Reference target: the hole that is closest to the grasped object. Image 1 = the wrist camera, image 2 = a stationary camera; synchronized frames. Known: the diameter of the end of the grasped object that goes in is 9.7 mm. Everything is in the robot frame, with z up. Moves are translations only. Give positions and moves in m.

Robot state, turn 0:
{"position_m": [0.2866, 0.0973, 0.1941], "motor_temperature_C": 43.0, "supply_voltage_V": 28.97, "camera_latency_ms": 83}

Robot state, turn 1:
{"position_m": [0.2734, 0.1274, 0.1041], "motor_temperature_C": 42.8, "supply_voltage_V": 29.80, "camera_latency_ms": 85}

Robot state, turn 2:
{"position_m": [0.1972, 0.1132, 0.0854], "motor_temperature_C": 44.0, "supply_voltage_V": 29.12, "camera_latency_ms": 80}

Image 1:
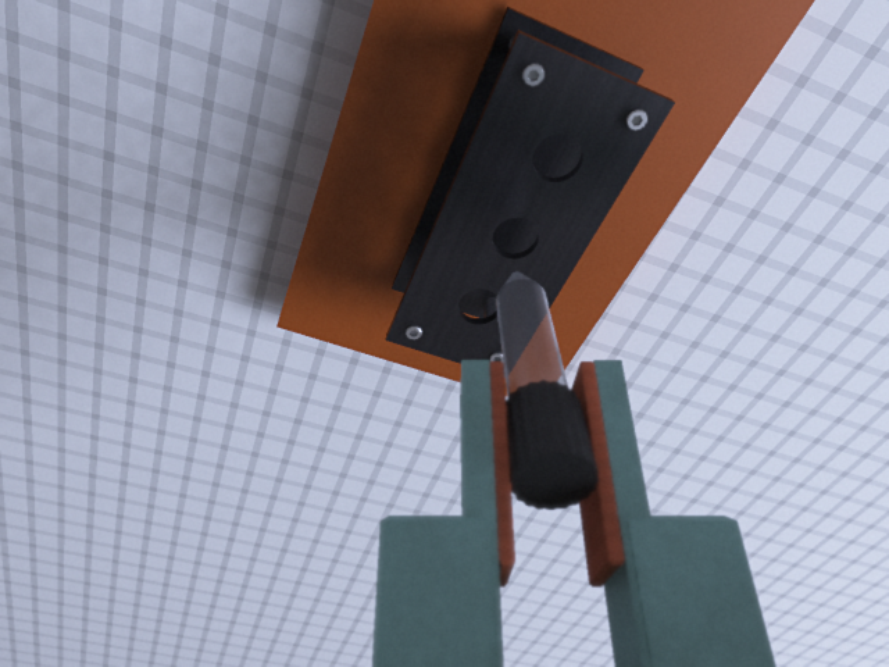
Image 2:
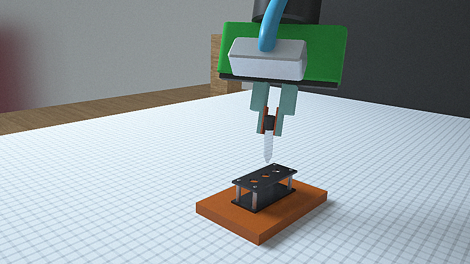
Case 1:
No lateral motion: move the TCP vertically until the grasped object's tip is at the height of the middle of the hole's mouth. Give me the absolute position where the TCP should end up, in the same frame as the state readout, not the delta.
[0.1972, 0.1132, 0.0708]
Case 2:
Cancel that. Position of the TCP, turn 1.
[0.2734, 0.1274, 0.1041]
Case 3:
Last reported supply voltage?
29.12 V
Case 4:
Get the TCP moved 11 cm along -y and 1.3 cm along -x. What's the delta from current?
[-0.0130, -0.1100, 0.0000]
